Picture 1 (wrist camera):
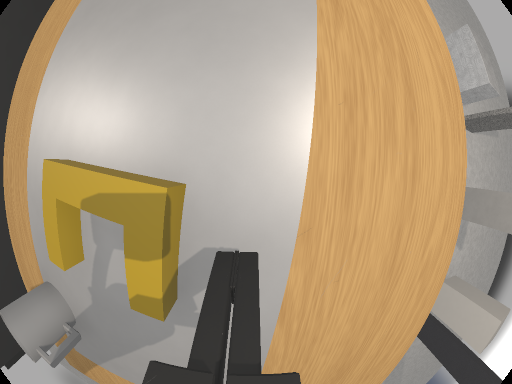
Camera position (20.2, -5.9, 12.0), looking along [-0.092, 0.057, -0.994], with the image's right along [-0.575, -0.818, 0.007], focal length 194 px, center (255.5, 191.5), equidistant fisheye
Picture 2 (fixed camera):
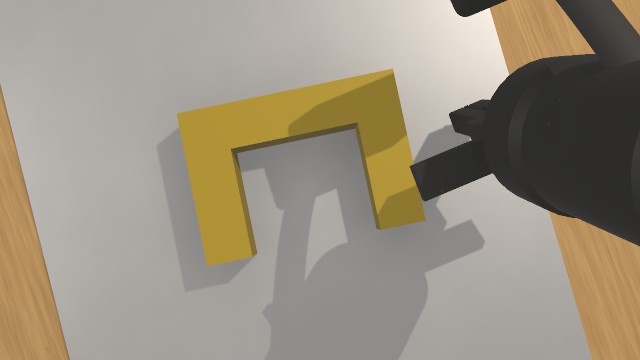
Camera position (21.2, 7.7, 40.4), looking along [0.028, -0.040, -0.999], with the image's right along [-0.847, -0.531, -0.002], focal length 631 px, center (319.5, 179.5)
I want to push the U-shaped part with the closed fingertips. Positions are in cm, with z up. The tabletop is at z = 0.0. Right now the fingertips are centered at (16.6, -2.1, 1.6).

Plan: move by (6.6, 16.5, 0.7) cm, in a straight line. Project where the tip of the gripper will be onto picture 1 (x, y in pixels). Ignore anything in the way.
(62, 276)

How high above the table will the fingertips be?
2.3 cm

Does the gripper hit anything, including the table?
Yes.
